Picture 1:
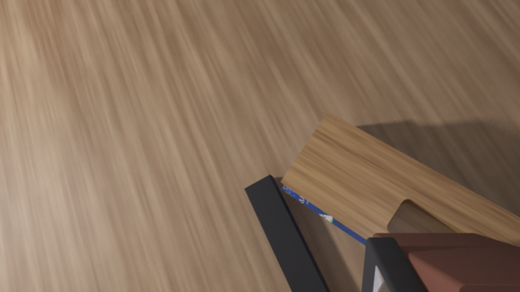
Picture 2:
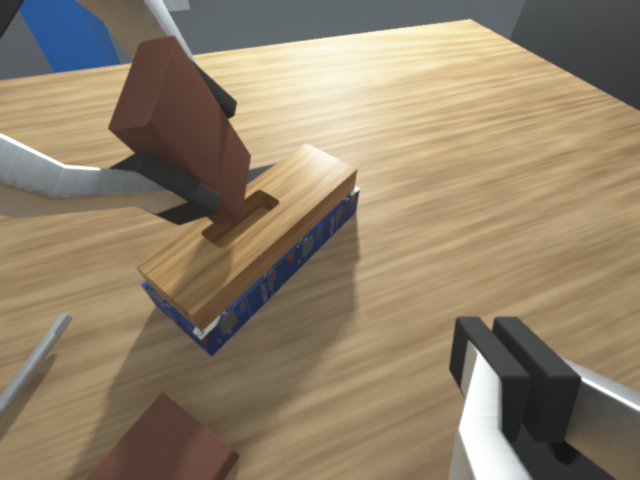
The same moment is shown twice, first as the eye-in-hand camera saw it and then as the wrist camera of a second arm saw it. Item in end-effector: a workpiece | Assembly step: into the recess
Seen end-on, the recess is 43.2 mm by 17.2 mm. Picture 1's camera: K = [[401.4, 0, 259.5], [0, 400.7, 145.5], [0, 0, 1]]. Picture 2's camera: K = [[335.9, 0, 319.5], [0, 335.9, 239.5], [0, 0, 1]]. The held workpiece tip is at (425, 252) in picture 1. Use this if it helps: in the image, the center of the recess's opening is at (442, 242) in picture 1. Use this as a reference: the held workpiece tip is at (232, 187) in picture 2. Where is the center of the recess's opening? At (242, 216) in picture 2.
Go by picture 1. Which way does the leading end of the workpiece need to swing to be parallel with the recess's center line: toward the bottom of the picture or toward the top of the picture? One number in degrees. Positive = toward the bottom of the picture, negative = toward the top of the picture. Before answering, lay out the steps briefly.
Leading end at (425, 252)
30 mm back along its center line: (465, 273)
If it were straight, that would be at (435, 251)
The difference has a component of 22.3 px toward the bottom of the picture
At about 3.33 px/mm, that's 22.3 / 3.33 = 6.7 mm
Its tail end leans asin(6.7 / 30) = 13° that way, so its leading end points toward the top of the picture
Answer: 13

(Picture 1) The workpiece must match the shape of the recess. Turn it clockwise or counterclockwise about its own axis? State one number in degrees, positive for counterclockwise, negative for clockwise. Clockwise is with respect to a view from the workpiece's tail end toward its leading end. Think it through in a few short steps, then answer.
Across its leading end, its midline runs from (425, 232) to (426, 272)
Matched to the recess, that would run from (436, 236) to (415, 269)
So it's rolled about 34° counterclockwise
Answer: -34

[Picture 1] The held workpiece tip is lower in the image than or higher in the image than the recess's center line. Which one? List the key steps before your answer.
Leading end at (425, 252), recess at (442, 242)
Gap along the axis ≈ 12.7 mm
Pushed straight in, it lands at (422, 253)
Its miss has a component of 10.8 px toward the bottom of the picture
Scale that way ≈ 2.5 px/mm
Offset = 10.8 / 2.5 = 4.3 mm
Answer: lower

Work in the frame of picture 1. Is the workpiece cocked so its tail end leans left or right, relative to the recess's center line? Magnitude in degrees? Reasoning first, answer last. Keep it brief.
Leading end at (425, 252)
30 mm back along its center line: (465, 273)
If it were straight, that would be at (435, 251)
The difference has a component of 27.9 px right
At about 3.45 px/mm, that's 27.9 / 3.45 = 8.1 mm
Its tail end leans asin(8.1 / 30) = 16° that way, so its leading end points left
Answer: 16 degrees right
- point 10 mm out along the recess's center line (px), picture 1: (446, 241)
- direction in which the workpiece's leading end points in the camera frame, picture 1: [0.00, 0.05, 1.00]
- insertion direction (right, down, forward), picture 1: [0.28, 0.26, 0.93]
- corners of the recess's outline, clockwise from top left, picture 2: (198, 233), (259, 188), (281, 201), (222, 250)
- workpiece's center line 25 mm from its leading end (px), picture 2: (208, 158)
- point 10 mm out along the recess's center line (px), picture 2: (239, 203)
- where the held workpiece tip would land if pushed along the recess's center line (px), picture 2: (237, 205)

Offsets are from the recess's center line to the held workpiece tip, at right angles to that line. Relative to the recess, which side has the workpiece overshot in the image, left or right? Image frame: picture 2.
Left
